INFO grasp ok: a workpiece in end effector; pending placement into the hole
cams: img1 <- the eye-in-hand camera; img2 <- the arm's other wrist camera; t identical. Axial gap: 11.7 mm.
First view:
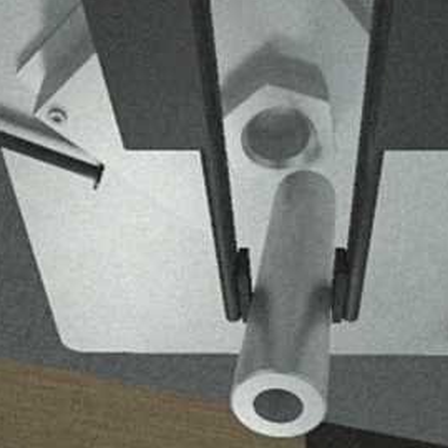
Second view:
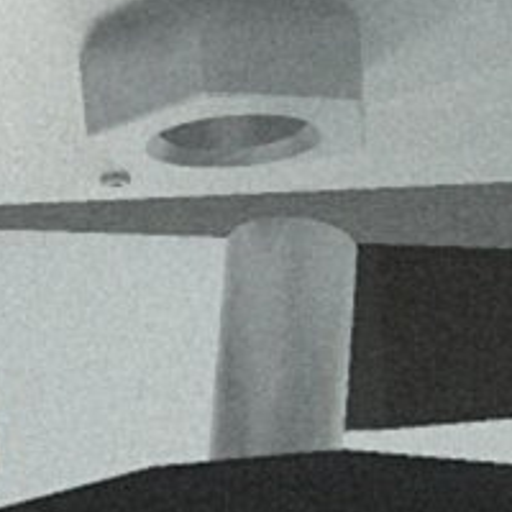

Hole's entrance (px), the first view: (278, 139)
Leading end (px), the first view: (305, 198)
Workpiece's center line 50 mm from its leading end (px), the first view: (293, 290)
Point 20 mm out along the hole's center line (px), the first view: (282, 182)
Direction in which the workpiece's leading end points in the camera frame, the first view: [0.08, -0.61, 0.79]
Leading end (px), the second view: (291, 248)
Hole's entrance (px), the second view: (233, 143)
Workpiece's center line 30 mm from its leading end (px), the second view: (276, 440)
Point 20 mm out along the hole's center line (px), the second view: (244, 296)
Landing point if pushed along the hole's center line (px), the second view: (286, 167)
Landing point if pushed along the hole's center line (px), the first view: (302, 174)
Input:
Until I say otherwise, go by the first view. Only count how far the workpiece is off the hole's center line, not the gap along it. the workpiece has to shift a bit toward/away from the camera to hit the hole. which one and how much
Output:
toward, 15.1 mm
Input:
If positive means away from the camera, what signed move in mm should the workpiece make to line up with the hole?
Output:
-15.1 mm
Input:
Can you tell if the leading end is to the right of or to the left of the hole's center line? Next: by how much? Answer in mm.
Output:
Right, 6.5 mm
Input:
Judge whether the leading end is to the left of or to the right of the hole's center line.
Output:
Right
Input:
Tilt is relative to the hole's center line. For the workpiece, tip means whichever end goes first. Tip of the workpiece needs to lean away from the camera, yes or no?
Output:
No
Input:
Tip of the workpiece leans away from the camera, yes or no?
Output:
Yes
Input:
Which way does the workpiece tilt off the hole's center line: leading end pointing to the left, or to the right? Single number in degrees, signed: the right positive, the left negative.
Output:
+7
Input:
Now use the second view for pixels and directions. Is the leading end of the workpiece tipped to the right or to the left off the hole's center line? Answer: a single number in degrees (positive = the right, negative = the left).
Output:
+8
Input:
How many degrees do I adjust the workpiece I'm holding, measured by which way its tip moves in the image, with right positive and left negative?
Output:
-8°
